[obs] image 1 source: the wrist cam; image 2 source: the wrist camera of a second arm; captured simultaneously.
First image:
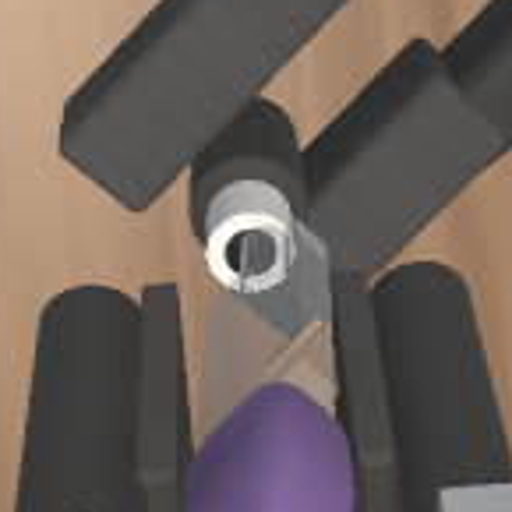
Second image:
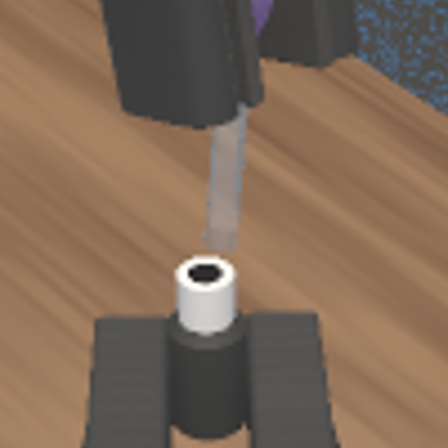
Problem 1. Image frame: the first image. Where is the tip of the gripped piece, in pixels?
(266, 246)
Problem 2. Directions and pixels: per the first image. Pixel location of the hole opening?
(251, 252)
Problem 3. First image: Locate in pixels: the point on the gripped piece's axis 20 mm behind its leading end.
(266, 367)
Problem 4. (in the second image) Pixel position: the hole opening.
(205, 273)
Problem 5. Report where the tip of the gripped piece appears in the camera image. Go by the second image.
(220, 244)
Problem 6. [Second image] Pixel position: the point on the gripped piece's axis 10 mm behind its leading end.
(225, 171)
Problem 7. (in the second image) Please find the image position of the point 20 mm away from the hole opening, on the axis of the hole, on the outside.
(201, 127)
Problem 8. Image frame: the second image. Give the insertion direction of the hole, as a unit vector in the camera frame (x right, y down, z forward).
[0.02, 0.82, 0.58]
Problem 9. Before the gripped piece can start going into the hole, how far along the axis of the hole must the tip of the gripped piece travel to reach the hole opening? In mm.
6 mm
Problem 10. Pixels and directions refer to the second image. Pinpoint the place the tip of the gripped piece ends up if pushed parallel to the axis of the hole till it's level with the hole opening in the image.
(221, 289)
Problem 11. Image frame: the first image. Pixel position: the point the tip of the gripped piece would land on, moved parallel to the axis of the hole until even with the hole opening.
(263, 210)
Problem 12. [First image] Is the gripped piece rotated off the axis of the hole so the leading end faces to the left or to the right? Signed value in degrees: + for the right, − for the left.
+2
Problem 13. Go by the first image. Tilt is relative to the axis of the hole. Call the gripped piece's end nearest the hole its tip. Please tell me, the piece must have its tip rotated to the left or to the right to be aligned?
To the left.
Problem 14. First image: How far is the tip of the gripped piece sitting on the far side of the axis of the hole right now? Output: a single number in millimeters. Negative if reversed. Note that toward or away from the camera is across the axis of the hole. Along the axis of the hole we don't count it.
-4
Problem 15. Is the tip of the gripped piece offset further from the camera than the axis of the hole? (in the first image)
no
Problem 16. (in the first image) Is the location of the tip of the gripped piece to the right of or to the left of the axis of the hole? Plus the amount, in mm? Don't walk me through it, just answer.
1 mm right
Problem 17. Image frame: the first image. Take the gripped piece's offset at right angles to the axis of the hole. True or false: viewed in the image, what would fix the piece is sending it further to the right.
False
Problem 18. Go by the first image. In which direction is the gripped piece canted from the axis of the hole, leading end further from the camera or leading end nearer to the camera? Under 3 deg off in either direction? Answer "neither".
further
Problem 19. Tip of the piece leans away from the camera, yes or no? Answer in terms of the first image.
Yes
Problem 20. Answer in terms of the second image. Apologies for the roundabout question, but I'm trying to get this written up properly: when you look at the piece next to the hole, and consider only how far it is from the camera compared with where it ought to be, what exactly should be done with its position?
Move it farther from the camera
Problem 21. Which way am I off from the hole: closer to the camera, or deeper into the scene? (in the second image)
Closer to the camera.
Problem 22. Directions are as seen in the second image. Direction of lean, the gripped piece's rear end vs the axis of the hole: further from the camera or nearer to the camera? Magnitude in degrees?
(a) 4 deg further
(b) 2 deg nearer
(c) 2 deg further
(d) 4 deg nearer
b
